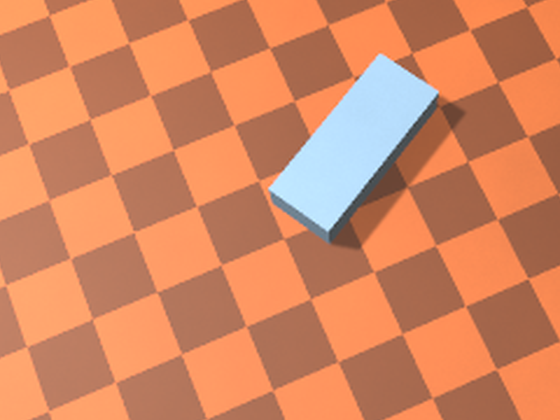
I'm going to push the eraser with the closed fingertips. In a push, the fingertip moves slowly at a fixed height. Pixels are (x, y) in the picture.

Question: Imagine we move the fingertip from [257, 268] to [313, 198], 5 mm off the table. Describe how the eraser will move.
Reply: It slides along with almost no turn.
